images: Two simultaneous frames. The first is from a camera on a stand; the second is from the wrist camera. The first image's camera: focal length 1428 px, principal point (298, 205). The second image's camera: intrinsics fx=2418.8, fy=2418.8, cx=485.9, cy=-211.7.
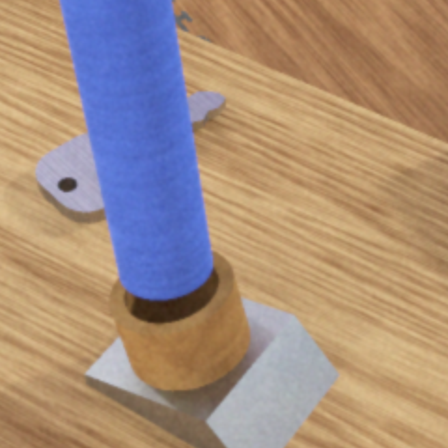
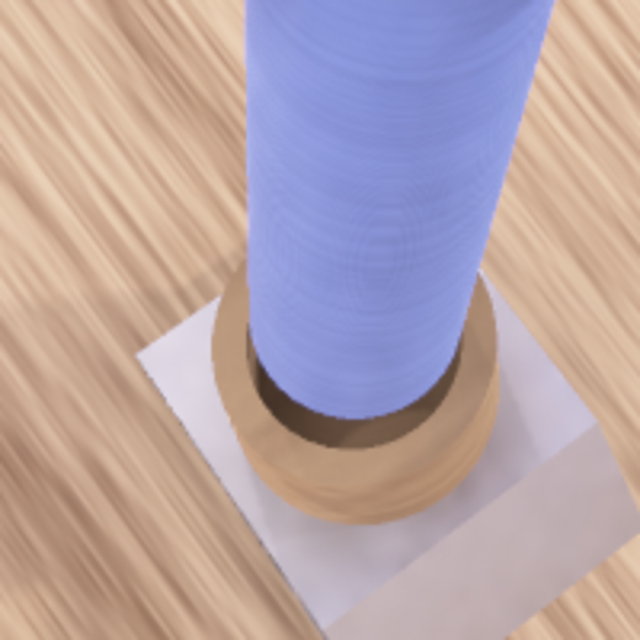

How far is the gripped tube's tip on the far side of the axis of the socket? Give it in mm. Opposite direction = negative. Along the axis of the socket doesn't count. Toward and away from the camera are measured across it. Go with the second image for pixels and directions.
1

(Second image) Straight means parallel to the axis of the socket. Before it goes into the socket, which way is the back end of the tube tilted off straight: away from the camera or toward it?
The back end is tilted 3° toward the camera.
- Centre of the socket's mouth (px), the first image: (171, 289)
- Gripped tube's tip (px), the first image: (166, 267)
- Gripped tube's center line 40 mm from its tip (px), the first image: (129, 72)
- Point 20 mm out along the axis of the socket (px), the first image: (142, 200)
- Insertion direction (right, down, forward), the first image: [0.18, 0.76, 0.62]
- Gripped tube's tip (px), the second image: (356, 311)
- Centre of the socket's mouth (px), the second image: (354, 340)
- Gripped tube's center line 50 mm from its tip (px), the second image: (386, 80)
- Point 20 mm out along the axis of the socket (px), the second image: (335, 259)
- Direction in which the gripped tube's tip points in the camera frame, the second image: [-0.08, 0.46, 0.88]
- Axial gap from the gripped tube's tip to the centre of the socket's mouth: 4 mm
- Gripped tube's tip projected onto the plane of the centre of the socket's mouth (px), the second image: (359, 326)
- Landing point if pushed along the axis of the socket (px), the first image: (171, 284)

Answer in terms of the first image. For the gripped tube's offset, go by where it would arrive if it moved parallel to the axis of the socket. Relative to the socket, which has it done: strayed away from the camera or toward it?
away

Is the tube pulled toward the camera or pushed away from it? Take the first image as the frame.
pushed
